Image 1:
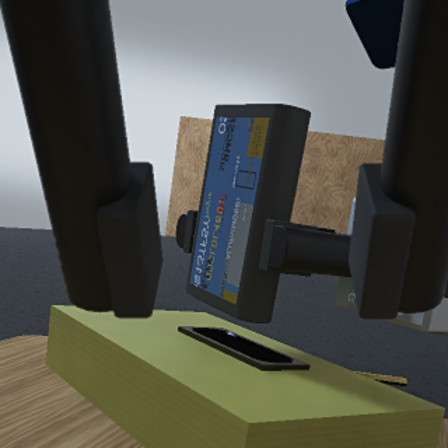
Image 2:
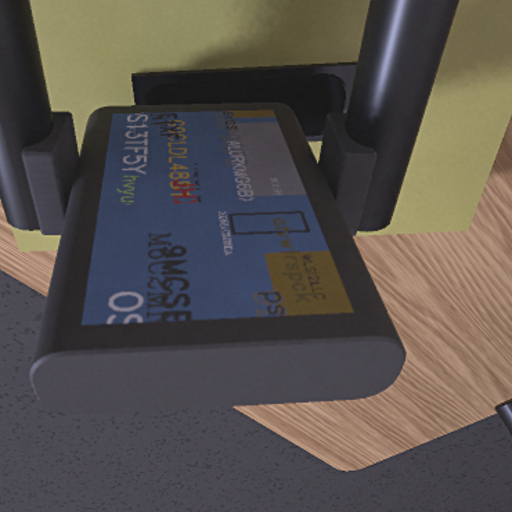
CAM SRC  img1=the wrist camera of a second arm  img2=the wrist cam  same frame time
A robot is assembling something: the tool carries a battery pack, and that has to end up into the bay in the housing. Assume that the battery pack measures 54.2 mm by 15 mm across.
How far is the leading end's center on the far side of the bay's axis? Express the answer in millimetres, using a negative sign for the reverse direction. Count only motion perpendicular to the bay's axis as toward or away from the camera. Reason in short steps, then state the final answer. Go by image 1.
Image 1: leading end at [225, 306], bay at [239, 343]
Image 2: leading end at [192, 130], bay at [245, 109]
Let g be the gap along the axis, d the offset away from image 1's camera, and s the offset to the right in image 1
s ≈ -8.0 mm
In image 1 it looks 14.3 mm out along the axis: 0.98 g + 0.19 d = 14.3
In image 2 it looks 2.1 mm out along the axis: 0.43 g - 0.65 d - 0.63 s = 2.1
Solving: g = 12.2 mm, d = 12.6 mm
Answer: +12.6
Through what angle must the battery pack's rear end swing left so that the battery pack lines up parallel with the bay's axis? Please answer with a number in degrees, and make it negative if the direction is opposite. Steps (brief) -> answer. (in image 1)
Leading end at [225, 306]
50 mm back along its center line: [247, 182]
If it were straight, that would be at [243, 182]
The difference has a component of 3.5 px right
At about 2.54 px/mm, that's 3.5 / 2.54 = 1.4 mm
Its rear end leans asin(1.4 / 50) = 2° that way, so its leading end points left
Answer: +2
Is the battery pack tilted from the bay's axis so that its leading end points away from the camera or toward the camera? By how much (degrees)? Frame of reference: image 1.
2° away
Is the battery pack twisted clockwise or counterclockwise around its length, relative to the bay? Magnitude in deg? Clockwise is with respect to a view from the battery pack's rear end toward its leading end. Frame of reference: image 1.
3° clockwise
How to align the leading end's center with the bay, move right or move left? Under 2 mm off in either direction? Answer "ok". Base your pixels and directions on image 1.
right
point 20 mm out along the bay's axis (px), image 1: [247, 294]
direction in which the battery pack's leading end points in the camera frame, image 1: [-0.18, 0.96, 0.22]
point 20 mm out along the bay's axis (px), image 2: [252, 144]
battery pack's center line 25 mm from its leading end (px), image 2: [198, 182]
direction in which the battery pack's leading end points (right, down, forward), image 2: [-0.07, -0.65, 0.76]
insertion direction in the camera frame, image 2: [-0.02, -0.65, 0.76]
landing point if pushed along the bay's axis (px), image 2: [192, 110]
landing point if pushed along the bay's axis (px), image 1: [221, 335]
